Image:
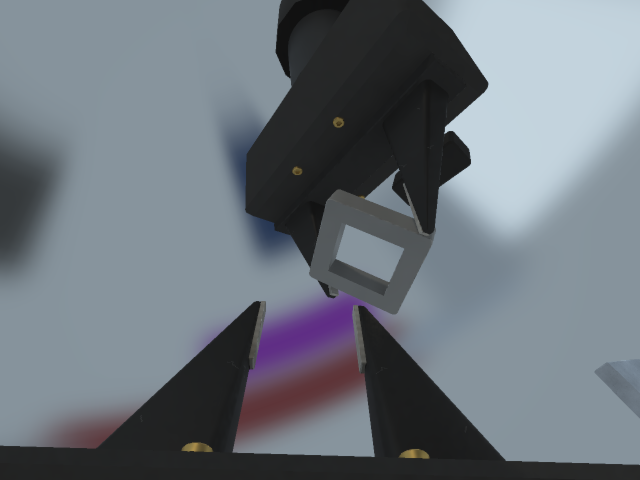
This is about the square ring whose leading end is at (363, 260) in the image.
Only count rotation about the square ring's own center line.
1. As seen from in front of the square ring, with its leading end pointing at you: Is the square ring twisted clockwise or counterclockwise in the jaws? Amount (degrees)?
Counterclockwise, 27°
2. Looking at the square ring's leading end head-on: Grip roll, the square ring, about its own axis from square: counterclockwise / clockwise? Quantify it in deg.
Counterclockwise, 27°
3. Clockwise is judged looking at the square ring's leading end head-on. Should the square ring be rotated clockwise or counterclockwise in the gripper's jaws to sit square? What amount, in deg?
Clockwise, 27°
